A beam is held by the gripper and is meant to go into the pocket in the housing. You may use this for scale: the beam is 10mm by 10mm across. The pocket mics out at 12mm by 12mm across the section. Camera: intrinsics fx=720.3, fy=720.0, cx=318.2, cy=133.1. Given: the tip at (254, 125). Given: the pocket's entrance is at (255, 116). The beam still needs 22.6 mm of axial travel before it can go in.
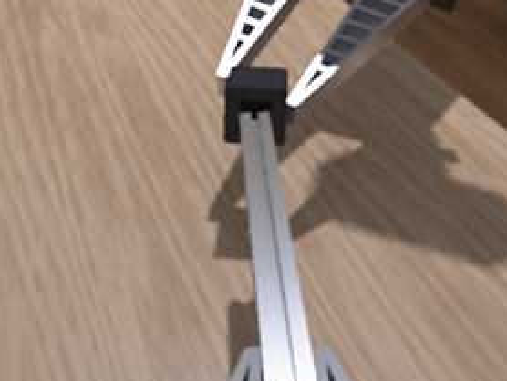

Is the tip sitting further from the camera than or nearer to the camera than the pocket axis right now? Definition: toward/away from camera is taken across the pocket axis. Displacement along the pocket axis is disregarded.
nearer

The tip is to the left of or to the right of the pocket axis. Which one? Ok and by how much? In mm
right, 0.1 mm

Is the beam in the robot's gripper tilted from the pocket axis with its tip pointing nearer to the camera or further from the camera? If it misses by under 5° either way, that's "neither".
neither

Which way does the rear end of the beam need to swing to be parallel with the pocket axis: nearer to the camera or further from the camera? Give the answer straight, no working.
nearer

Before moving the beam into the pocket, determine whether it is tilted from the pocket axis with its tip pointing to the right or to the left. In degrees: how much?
left, 6°
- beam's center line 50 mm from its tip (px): (265, 204)
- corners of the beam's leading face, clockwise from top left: (239, 113), (268, 112), (269, 137), (240, 139)
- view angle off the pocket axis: 23°
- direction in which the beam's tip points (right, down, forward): [-0.14, -0.46, 0.88]
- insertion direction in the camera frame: [-0.04, -0.41, 0.91]
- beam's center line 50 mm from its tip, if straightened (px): (247, 196)
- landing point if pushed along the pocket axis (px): (256, 101)
